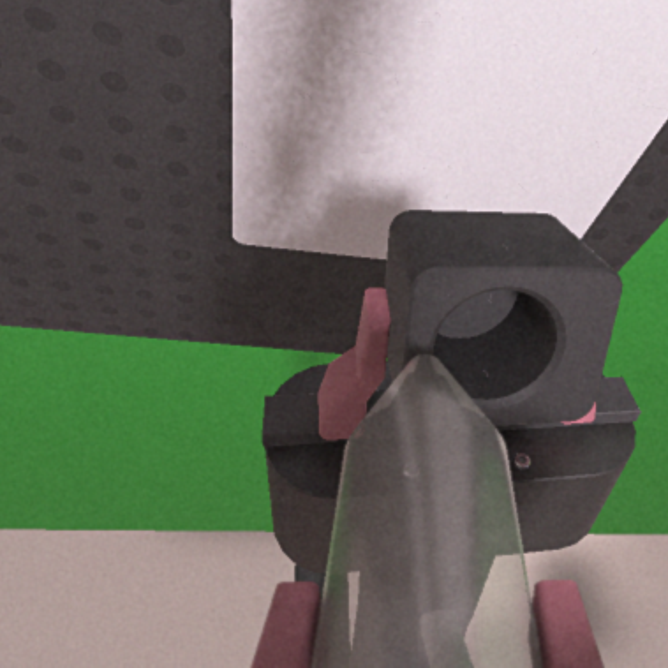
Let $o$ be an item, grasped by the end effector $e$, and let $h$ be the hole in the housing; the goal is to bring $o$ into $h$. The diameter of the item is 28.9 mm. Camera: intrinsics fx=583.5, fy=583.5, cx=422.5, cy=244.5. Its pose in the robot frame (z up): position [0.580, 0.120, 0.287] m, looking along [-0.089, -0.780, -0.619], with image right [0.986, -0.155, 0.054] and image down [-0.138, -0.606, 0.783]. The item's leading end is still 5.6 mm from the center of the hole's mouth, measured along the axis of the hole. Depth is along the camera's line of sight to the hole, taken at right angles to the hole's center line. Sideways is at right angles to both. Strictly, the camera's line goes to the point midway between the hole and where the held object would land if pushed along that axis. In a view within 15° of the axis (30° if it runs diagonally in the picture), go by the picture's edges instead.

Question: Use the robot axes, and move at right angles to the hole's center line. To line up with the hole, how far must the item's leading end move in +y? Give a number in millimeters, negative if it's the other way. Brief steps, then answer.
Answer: Move right ≈ 16.6 mm, along [0.96, 0.08, -0.26]
Move away from the camera ≈ 7.7 mm, along [0.19, -0.89, 0.41]
y: 16.6 × 0.08 + 7.7 × -0.89 = -5.5 mm
So: -5.5
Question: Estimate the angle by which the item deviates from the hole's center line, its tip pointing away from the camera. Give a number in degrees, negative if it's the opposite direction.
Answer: 0
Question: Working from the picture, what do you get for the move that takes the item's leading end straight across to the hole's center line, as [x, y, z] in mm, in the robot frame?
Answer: [17.4, -5.5, -1.2]
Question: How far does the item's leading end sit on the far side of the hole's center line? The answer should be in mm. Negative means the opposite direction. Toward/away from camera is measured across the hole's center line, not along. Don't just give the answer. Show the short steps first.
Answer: Tip at [424, 367], hole at [498, 350]
Gap along the axis ≈ 5.6 mm
Pushed straight in, it lands at [420, 353]
Its miss has a component of 27.9 px towards the camera
Scale that way ≈ 3.6 px/mm
Offset = 27.9 / 3.6 = 7.7 mm
So: -7.7
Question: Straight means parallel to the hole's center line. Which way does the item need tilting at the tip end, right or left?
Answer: Left
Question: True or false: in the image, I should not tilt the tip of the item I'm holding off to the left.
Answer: False
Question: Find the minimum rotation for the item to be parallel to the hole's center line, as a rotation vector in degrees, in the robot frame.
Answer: [-2, 10, -4]
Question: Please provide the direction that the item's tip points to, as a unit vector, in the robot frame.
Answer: [-0.02, -0.42, -0.91]
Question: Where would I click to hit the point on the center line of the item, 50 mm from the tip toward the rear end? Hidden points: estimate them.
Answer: [426, 597]
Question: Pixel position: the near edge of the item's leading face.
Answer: [419, 355]
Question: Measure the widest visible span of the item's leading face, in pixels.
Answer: 33 px
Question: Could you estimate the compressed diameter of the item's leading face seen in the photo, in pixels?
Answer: 26 px
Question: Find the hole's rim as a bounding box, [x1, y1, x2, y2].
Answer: [434, 293, 559, 403]
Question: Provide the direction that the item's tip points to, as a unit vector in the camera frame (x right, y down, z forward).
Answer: [0.00, -0.46, 0.89]
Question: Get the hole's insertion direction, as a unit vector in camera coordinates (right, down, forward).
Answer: [-0.18, -0.39, 0.91]
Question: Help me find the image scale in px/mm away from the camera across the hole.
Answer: 3.5
